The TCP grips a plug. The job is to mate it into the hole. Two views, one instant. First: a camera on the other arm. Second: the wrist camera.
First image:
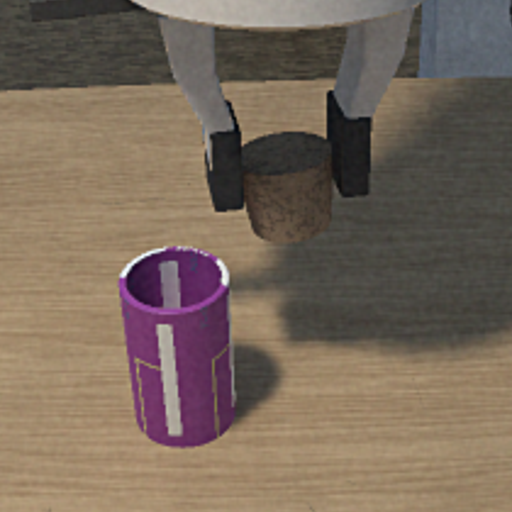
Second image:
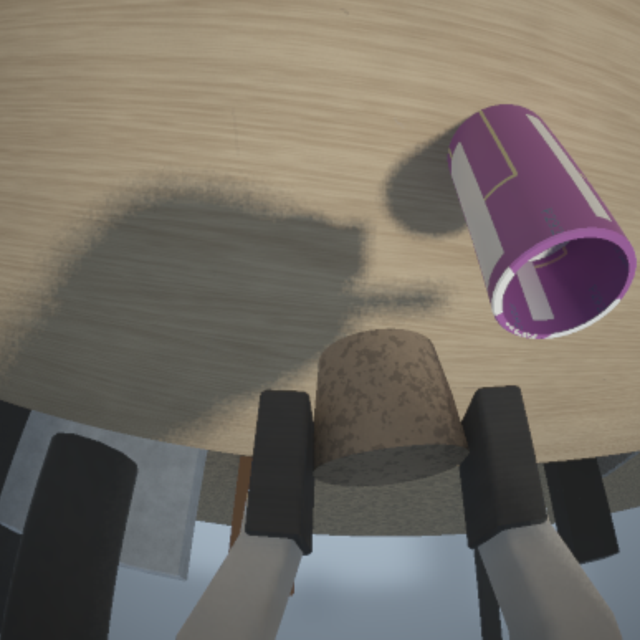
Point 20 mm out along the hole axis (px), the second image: [602, 378]
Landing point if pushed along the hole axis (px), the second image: [376, 347]
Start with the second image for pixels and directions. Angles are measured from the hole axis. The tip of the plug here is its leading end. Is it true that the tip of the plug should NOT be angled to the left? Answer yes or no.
yes
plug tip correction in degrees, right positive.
3
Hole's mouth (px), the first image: [173, 278]
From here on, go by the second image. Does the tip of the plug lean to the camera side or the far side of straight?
It leans to the camera side, by 7°.
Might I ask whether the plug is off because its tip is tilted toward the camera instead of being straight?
Yes
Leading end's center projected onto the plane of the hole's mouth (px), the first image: [291, 230]
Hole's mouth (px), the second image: [567, 291]
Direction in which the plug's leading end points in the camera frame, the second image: [-0.09, -0.73, 0.68]
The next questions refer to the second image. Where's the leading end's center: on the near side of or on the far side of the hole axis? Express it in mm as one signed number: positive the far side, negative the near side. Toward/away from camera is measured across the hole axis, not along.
3.1
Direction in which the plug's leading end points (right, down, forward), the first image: [0.14, 0.87, 0.48]
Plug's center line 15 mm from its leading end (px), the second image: [386, 430]
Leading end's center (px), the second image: [377, 359]
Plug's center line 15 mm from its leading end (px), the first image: [285, 176]
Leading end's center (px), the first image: [291, 222]
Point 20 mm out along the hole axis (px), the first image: [168, 217]
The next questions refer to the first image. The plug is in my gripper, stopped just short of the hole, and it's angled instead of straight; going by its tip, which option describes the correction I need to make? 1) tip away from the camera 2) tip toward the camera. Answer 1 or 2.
1
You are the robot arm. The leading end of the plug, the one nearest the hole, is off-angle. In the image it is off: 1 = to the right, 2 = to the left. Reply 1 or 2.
1
